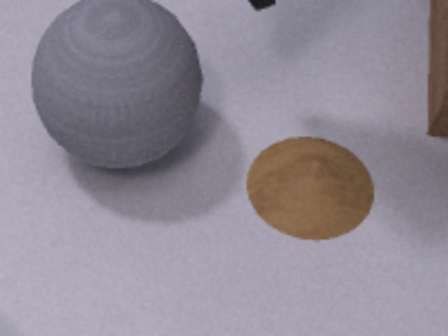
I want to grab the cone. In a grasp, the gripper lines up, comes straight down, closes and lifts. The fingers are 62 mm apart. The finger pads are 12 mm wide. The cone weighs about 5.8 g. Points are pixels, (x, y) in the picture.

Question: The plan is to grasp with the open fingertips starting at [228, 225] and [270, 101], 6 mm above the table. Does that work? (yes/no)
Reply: no
